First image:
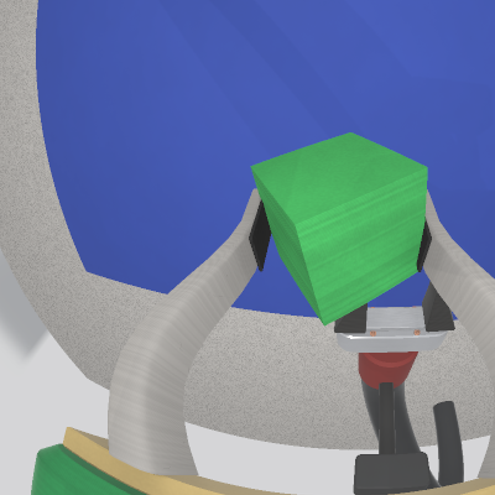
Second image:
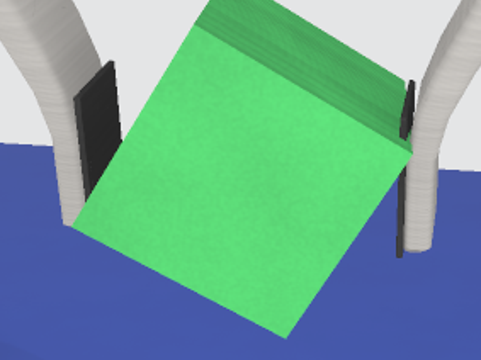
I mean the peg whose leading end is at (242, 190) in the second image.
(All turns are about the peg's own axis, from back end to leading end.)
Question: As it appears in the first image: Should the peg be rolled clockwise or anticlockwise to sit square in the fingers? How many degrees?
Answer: Clockwise, 31 degrees
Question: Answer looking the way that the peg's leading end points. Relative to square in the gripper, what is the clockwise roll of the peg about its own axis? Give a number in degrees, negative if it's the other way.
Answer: -31
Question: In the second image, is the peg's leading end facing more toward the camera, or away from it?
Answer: Toward
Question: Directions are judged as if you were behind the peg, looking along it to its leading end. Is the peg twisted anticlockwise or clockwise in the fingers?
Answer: Anticlockwise
